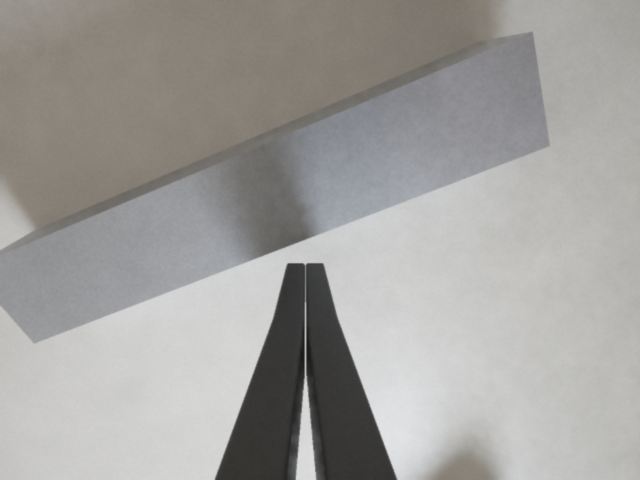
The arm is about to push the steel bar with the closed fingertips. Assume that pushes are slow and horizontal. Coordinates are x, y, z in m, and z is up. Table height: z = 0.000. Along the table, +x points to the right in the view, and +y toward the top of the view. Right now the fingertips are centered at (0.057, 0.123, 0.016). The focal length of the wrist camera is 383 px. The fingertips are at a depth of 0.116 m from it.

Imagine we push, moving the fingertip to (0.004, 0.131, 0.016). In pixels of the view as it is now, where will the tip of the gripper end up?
(121, 268)

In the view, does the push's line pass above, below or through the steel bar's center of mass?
Below it

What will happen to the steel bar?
It slides, and turns clockwise by about 10° (seen from above).
